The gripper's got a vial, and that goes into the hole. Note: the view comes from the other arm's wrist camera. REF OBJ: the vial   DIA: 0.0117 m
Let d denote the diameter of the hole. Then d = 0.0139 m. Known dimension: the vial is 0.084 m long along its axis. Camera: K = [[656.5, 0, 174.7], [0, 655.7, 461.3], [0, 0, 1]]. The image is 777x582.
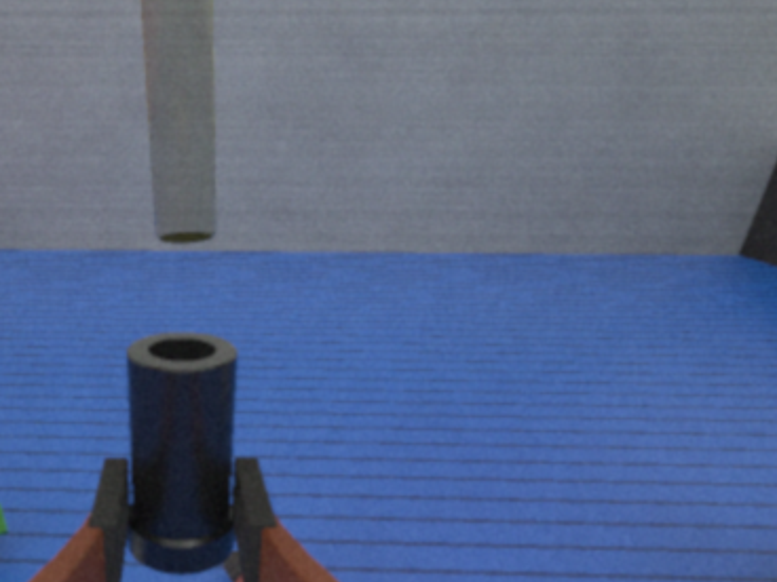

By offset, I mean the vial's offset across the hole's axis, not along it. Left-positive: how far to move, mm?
0.6 mm
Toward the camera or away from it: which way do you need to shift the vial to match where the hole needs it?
Toward
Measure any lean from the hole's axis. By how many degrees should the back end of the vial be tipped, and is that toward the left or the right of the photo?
2.8°, toward the right.
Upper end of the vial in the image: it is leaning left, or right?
left
